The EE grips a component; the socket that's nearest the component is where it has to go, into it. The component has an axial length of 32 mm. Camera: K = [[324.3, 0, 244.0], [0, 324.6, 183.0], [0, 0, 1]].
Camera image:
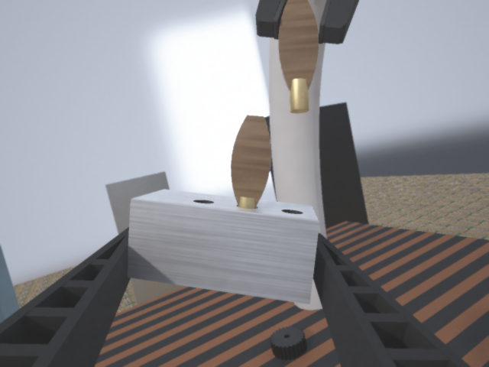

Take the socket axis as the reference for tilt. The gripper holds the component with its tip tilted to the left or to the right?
The tip is tilted to the right.
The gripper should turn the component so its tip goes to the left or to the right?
So the tip goes to the left.
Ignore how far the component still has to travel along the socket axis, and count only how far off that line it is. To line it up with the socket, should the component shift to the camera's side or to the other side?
the camera's side
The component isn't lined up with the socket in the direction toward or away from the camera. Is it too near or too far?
Too far
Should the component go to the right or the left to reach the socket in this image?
The right
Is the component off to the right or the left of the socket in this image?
The left
